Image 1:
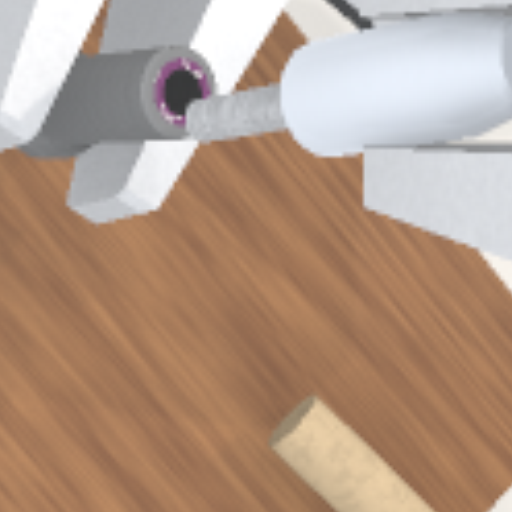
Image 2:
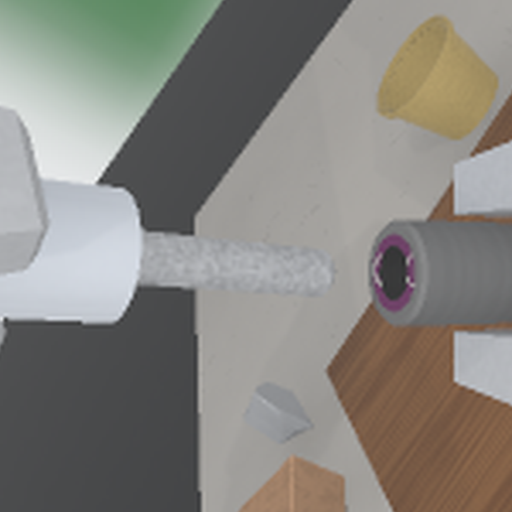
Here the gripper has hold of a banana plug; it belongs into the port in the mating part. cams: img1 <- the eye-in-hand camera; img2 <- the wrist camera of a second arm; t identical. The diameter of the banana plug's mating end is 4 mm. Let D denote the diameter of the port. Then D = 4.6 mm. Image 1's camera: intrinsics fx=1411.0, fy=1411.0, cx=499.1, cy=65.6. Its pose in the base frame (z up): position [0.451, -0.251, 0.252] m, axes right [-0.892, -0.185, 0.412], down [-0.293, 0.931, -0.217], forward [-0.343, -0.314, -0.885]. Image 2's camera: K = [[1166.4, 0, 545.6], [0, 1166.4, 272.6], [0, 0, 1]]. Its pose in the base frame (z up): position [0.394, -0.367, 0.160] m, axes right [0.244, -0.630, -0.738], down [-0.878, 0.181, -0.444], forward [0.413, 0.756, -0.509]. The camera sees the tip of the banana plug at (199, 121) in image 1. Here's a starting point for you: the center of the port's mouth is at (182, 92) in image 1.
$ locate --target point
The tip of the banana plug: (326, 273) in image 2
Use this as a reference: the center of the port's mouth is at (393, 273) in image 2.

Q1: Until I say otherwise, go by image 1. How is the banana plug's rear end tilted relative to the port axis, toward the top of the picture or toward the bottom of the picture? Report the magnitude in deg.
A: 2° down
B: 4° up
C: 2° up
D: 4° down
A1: B
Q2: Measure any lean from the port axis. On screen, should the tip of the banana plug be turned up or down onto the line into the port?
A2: up
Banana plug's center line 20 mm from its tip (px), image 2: (85, 252)
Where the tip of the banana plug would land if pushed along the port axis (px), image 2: (372, 273)
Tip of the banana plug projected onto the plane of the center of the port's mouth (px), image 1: (168, 123)
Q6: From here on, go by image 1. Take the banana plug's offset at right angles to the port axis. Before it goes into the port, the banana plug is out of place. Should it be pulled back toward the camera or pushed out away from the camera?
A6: Pushed out
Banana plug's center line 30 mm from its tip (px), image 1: (426, 80)
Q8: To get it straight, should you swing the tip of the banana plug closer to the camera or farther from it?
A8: closer
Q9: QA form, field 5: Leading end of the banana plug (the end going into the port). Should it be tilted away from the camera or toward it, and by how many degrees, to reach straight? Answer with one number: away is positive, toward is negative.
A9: -2°
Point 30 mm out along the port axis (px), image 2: (14, 273)
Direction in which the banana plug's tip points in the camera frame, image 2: [0.74, 0.08, 0.67]
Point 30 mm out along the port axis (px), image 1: (411, 74)
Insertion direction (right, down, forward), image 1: [-0.77, 0.06, 0.64]
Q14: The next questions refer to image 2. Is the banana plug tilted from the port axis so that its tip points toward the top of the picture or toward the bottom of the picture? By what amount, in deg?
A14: Down, 4°
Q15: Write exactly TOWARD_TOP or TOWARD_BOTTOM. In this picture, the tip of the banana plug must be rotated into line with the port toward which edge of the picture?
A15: TOWARD_TOP
